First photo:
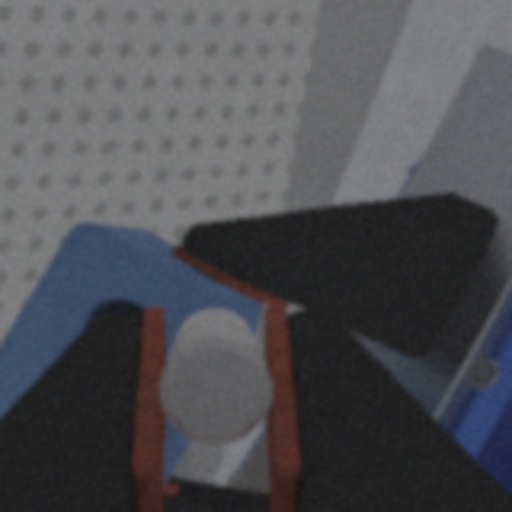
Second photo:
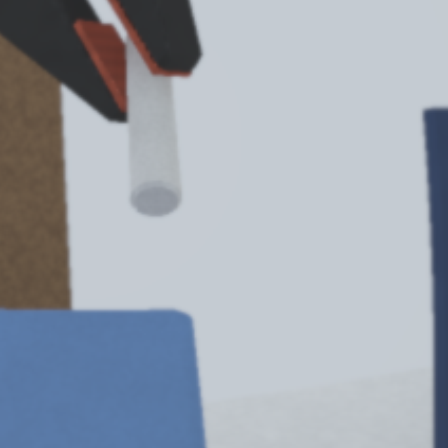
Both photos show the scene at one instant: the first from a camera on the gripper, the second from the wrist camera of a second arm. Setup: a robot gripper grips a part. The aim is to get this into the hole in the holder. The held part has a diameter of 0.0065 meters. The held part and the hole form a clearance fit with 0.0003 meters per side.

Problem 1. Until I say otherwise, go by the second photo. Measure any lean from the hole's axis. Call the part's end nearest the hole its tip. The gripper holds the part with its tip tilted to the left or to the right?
The tip is tilted to the left.
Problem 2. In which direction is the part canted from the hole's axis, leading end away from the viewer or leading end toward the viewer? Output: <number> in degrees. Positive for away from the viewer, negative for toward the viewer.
2
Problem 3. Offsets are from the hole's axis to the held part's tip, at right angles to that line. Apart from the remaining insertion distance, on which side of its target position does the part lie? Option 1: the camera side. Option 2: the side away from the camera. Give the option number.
1
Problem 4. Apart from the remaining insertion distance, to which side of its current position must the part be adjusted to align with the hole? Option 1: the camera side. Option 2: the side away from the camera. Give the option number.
2
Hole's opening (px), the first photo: [119, 334]
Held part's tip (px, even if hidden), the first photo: [215, 346]
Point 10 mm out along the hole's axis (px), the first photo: [106, 341]
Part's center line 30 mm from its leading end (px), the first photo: [215, 384]
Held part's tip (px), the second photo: [156, 202]
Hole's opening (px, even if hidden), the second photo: [115, 363]
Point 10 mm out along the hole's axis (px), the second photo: [113, 297]
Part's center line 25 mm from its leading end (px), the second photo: [149, 75]
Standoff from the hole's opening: 18.2 mm
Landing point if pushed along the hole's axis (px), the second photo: [166, 317]
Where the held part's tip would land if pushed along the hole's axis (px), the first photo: [224, 332]
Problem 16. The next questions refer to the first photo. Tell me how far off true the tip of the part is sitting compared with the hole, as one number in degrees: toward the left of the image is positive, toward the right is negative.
3°
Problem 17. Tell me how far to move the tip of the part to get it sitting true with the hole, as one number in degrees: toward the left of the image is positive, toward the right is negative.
-3°
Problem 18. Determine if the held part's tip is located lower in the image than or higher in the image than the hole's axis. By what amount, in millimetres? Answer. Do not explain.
Higher, 0.4 mm
